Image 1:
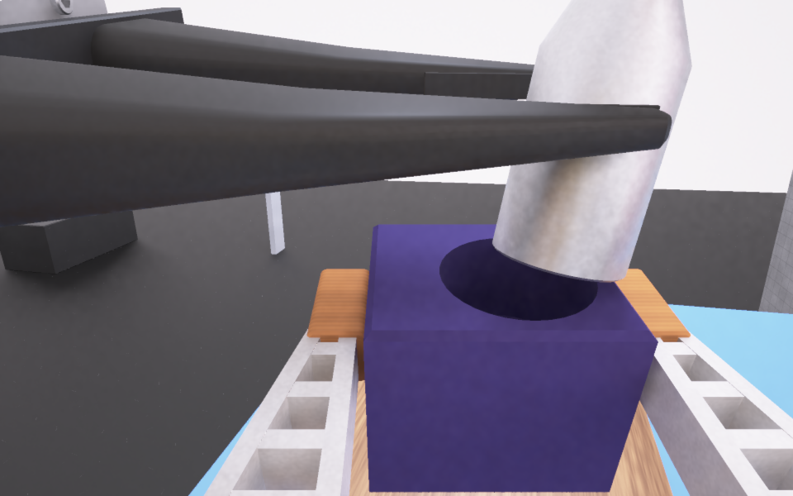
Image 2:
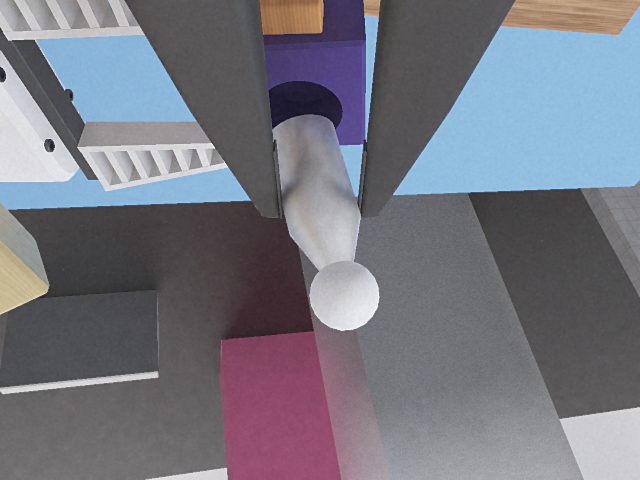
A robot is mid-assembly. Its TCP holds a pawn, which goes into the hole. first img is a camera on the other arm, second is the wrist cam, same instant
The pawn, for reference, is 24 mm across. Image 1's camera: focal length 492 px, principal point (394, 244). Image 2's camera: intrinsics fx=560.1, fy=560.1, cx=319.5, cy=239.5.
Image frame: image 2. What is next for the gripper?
Tilt the pawn's rear end 14° left and 9° closer to the camera, pivoting on its leading end. Move the pawn 7 mm closer to the camera. Then slide it straight in.
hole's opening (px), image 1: (516, 273)
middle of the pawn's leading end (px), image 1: (555, 259)
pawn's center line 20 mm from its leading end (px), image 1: (585, 151)
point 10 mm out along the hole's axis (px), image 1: (522, 226)
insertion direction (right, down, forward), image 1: [0.00, 0.88, 0.48]
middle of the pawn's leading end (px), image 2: (300, 134)
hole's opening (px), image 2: (300, 113)
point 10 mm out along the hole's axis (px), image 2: (299, 135)
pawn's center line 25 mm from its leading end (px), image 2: (317, 196)
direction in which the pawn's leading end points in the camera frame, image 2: [-0.24, -0.90, 0.37]
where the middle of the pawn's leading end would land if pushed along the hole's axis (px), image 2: (300, 127)
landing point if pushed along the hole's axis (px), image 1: (553, 275)
